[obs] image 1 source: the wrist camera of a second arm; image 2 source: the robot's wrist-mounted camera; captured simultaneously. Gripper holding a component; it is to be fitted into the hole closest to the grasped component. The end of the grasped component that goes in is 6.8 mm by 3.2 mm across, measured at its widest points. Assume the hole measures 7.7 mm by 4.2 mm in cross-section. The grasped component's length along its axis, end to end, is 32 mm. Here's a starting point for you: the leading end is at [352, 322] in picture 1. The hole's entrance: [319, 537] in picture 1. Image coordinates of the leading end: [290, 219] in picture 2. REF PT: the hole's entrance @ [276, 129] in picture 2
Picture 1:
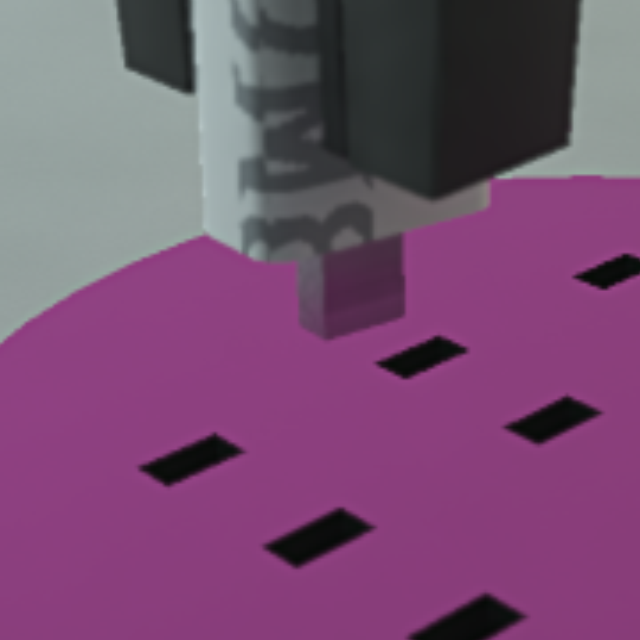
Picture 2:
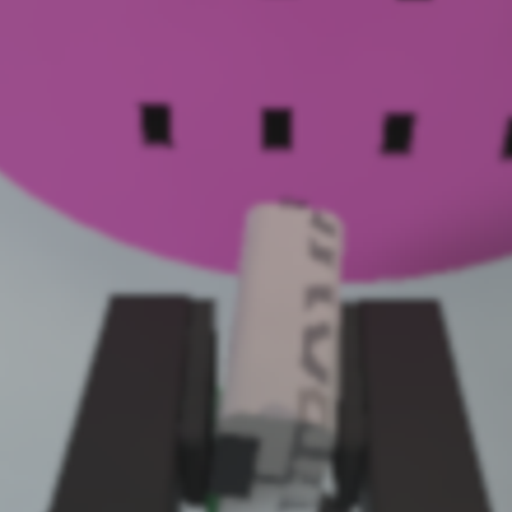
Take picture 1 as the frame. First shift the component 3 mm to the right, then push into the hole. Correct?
No. That move goes the wrong way. Tilt the component's tail end 3 degrees nearer to the camera, pivoting on its leading end. Twist it 6 degrees anticlockwise, as seen from its tail end. Move the component 3 mm to the left. Then slide it straight in.

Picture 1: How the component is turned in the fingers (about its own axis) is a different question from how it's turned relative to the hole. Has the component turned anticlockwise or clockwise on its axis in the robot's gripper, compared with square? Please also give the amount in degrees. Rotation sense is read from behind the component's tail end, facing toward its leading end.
Clockwise, 6 degrees

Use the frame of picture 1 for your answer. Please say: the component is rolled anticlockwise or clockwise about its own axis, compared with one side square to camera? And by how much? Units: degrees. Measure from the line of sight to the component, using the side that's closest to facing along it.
Anticlockwise, 34 degrees
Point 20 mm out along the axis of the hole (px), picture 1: [308, 288]
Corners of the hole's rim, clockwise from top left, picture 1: [260, 546], [340, 506], [377, 528], [296, 569]
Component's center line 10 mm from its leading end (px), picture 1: [348, 186]
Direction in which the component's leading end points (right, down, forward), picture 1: [0.01, 0.95, 0.33]
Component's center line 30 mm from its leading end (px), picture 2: [268, 458]
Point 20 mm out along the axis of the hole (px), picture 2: [269, 248]
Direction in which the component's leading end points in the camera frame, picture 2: [0.07, -0.58, 0.81]
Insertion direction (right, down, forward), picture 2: [0.04, -0.61, 0.79]
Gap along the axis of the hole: 17 mm
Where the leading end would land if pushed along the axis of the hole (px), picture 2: [294, 118]
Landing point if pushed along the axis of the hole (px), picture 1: [360, 538]
